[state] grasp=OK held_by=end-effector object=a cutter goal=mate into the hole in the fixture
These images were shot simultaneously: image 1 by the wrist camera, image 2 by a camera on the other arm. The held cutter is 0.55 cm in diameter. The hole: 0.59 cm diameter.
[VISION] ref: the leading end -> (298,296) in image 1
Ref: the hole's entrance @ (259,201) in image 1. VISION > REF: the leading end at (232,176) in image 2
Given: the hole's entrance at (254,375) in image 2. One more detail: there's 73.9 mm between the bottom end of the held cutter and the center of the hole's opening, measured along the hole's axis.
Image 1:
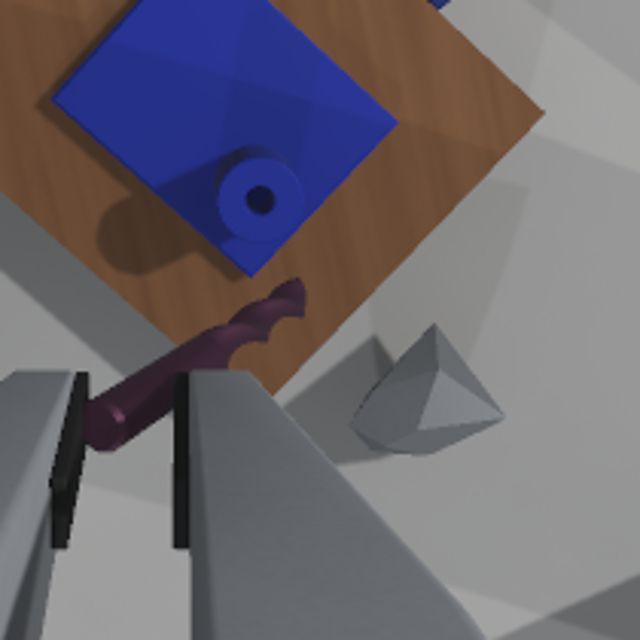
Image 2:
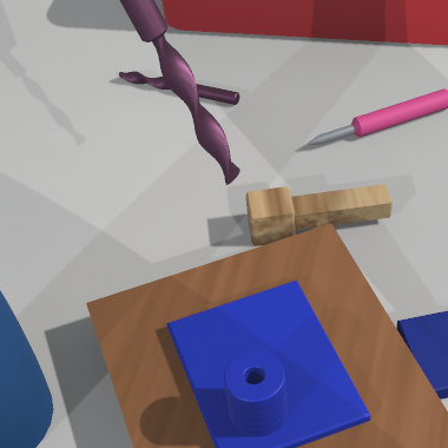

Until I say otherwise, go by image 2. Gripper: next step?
Swing the cutter's rear end 20 degrees to the right and 15 degrees toward the viewer, pivoting on its leading end. Shift the cutter 1 mm to the left and 1 mm away from the viewer. Then slide it straight in.
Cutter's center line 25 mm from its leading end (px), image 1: (230,341)
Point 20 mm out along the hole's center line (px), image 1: (266,220)
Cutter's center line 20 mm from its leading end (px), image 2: (187,93)
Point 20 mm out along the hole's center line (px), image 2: (248,332)
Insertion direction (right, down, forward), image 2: [0.08, 0.58, 0.81]
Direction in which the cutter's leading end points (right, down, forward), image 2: [0.43, 0.68, 0.59]
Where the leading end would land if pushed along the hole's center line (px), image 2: (256,376)
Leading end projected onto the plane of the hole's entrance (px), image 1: (264,201)
